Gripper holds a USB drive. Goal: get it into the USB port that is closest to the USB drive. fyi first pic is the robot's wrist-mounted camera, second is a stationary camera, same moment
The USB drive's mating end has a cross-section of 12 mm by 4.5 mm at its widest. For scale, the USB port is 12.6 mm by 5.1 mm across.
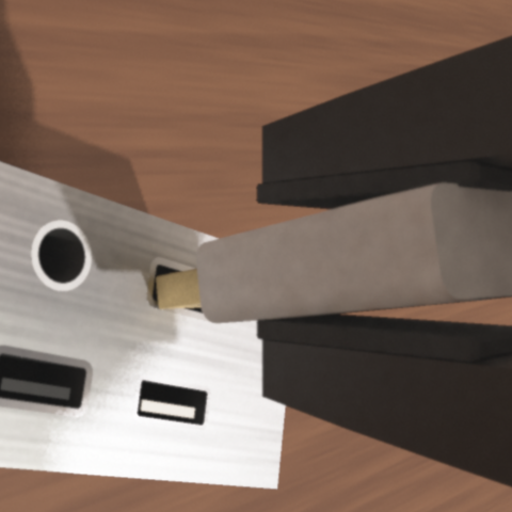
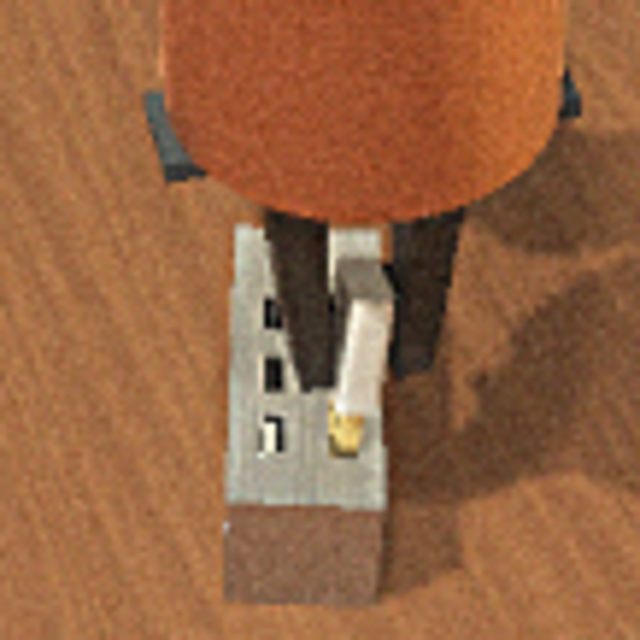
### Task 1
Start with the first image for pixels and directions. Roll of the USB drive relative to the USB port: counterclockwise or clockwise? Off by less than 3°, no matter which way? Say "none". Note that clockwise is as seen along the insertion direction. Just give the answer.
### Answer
Counterclockwise

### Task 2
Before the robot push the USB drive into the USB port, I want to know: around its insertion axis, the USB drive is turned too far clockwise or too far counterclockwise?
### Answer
Too far counterclockwise

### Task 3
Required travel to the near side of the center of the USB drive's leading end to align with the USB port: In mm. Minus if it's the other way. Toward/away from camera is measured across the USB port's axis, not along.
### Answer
0

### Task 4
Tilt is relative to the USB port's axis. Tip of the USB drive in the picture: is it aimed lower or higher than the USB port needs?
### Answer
lower

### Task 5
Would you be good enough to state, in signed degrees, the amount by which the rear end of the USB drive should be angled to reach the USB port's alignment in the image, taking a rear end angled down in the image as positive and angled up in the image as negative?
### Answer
+4°

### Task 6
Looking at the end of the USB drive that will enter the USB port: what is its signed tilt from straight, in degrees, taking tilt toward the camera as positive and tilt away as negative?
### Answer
-4°

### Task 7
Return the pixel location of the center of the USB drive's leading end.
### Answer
[190, 291]

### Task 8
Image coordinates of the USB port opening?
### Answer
[187, 291]

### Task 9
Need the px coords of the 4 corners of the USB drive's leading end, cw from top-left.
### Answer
[154, 276], [221, 274], [224, 305], [157, 309]

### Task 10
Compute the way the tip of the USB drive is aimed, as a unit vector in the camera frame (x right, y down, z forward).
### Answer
[-0.50, 0.14, 0.85]

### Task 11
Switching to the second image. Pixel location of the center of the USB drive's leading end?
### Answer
[343, 434]

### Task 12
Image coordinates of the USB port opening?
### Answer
[343, 436]

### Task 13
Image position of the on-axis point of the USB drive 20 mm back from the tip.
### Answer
[353, 362]

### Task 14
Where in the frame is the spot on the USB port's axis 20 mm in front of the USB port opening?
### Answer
[348, 368]

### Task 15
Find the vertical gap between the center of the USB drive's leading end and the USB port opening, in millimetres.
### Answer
1

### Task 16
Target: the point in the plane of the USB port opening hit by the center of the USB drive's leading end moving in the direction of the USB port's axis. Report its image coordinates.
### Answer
[342, 436]

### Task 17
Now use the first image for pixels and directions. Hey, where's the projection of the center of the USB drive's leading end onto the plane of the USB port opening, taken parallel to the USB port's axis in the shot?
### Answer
[187, 291]

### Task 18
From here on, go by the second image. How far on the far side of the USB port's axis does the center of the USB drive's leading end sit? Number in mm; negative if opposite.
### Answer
0
